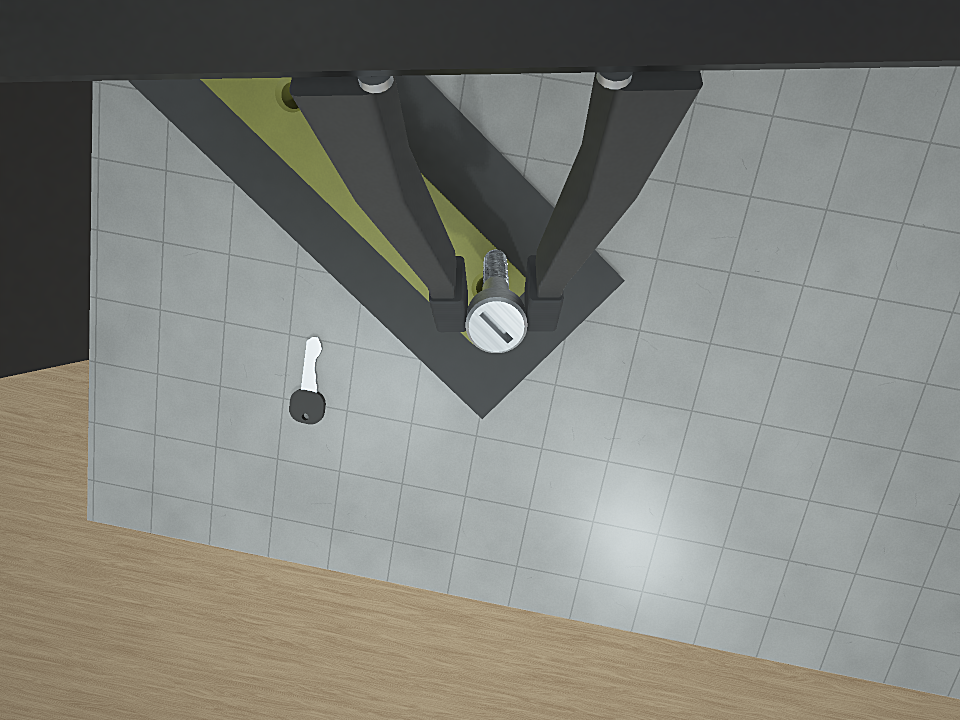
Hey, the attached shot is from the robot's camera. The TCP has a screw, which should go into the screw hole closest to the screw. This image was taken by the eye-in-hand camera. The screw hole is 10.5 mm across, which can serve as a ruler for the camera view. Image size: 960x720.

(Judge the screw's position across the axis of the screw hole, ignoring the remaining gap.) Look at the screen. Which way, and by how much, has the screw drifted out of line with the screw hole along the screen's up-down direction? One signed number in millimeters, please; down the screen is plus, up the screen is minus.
-11.7 mm
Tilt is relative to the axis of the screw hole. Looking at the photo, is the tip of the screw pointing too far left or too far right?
It's pointing too far left.
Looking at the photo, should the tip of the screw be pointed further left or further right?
It should be pointed further right.
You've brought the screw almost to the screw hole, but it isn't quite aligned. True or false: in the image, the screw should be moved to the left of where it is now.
True
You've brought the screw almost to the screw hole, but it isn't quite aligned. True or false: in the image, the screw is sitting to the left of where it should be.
False
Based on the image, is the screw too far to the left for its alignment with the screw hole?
No
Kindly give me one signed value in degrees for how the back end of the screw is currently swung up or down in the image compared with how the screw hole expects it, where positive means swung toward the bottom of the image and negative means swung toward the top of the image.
+18°
